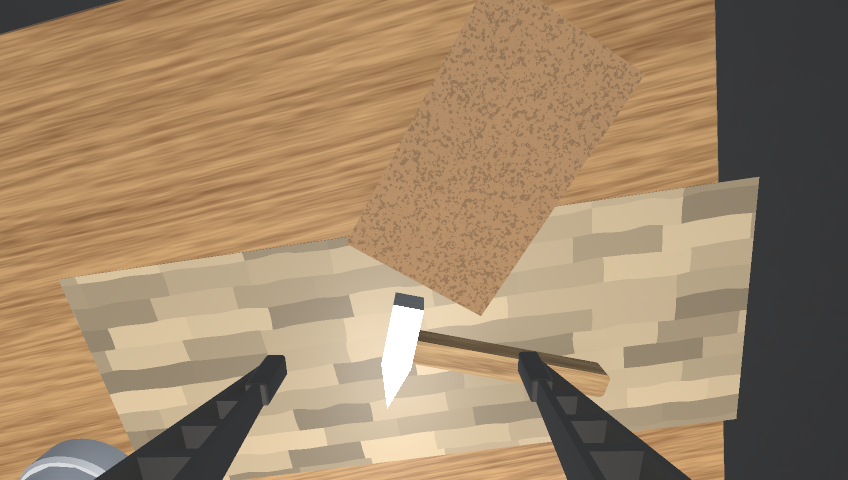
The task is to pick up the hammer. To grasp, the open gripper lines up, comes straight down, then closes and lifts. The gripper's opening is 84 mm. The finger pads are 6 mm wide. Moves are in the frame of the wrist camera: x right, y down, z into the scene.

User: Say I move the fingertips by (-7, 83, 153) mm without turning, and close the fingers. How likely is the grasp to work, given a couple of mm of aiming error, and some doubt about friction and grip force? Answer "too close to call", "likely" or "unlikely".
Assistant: too close to call

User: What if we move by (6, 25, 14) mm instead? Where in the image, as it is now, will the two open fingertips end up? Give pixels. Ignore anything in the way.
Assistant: (315, 415) and (523, 412)

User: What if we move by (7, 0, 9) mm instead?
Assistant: (313, 356) and (529, 353)
